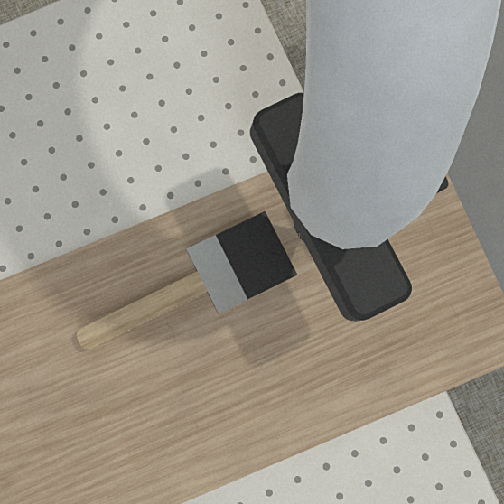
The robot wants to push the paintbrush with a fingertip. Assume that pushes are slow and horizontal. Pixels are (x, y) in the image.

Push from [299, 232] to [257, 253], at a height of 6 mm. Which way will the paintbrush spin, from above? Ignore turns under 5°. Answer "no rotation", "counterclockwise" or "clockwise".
no rotation
